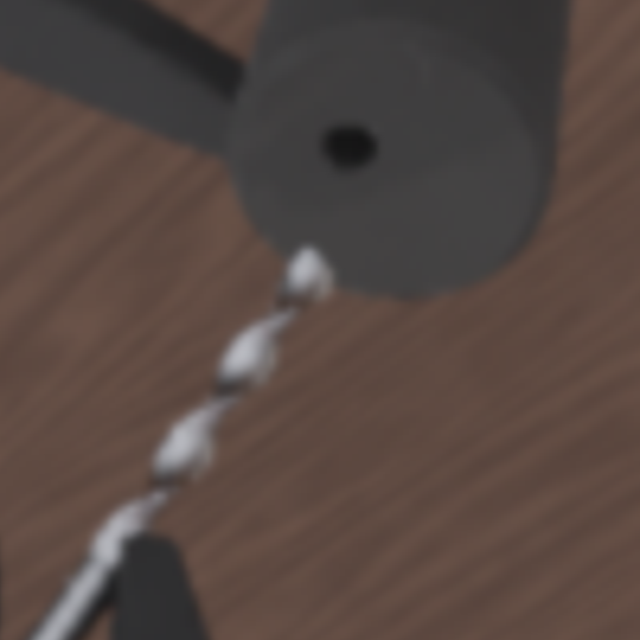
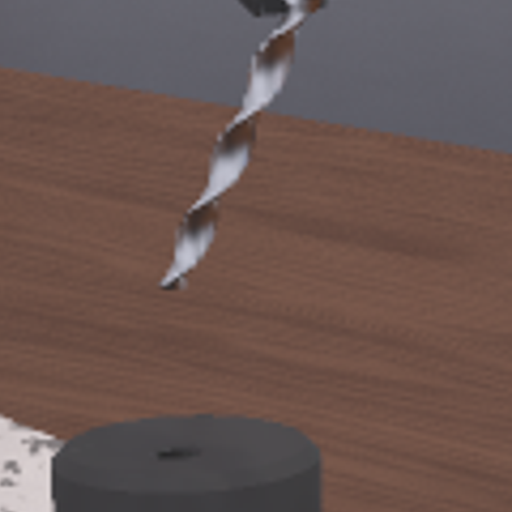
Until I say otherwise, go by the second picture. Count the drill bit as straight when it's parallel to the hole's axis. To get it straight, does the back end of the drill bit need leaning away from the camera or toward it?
Away from the camera
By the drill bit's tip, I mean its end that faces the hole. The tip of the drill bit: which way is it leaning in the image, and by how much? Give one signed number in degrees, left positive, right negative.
23°
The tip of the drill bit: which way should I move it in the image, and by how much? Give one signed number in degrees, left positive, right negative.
-23°
